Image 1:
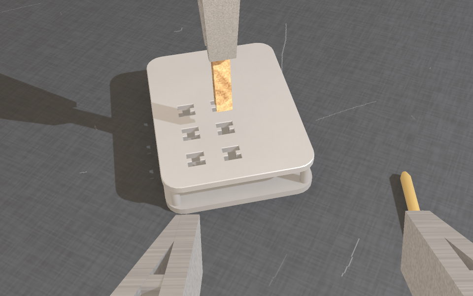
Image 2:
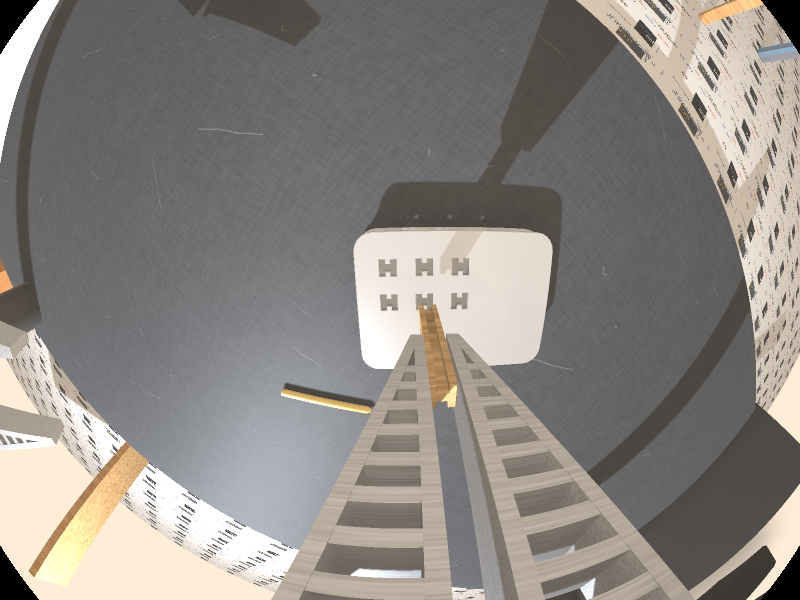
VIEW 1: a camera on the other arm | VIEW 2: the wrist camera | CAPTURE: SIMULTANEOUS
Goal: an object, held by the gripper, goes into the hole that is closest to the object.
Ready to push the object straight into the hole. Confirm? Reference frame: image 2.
Yes. It's lined up and straight, so push it straight in.
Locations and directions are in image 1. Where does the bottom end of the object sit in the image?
[223, 106]
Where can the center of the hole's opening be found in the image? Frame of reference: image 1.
[225, 127]
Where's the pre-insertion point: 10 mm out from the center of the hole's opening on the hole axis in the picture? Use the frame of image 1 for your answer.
[224, 114]
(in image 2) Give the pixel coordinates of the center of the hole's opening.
[424, 301]
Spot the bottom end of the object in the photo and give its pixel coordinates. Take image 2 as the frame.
[427, 312]
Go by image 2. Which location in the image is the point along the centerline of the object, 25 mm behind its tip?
[431, 335]
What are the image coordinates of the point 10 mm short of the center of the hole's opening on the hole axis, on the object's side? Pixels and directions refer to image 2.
[425, 308]
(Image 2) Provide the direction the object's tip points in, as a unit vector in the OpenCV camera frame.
[0.02, -0.33, 0.94]
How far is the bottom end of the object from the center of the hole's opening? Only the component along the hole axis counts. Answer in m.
0.016 m
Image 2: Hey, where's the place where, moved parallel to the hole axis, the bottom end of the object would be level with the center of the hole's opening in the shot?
[425, 301]
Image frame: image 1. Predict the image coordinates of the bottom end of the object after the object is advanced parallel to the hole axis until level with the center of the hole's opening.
[224, 127]
